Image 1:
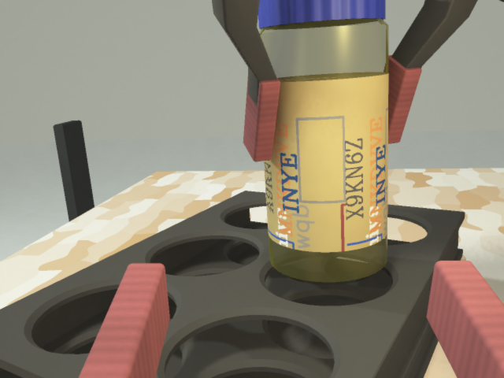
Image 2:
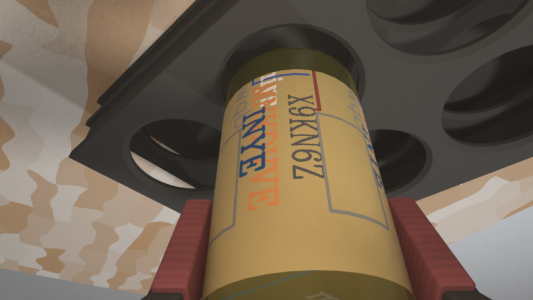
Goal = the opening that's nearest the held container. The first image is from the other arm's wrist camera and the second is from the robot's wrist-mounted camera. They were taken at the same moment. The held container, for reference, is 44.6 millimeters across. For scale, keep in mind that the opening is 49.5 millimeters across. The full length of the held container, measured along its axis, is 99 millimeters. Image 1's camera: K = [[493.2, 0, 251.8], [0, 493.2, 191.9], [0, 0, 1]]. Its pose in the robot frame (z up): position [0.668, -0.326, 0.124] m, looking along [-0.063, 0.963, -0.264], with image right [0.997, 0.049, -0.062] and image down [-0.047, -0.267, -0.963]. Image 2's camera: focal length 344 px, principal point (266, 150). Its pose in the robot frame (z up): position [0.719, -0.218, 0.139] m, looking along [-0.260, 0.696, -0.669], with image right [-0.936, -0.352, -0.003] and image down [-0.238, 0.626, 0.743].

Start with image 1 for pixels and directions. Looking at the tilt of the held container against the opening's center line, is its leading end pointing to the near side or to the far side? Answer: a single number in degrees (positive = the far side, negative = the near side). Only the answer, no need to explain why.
0
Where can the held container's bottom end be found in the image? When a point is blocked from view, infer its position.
(327, 261)
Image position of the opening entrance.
(327, 272)
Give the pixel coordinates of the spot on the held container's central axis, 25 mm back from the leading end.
(325, 199)
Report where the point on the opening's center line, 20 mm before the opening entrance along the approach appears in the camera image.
(326, 224)
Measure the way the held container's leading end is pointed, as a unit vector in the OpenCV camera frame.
[0.07, 0.96, 0.26]
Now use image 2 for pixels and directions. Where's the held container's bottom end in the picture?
(290, 101)
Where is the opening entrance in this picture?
(289, 93)
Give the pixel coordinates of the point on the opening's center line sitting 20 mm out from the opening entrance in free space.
(292, 132)
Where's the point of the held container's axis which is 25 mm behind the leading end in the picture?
(294, 154)
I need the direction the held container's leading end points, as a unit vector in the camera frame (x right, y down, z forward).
[0.00, -0.74, 0.67]
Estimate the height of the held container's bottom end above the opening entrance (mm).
5.0
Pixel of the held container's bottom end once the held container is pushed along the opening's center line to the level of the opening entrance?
(289, 92)
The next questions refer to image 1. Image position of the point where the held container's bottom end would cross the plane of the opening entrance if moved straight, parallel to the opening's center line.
(327, 273)
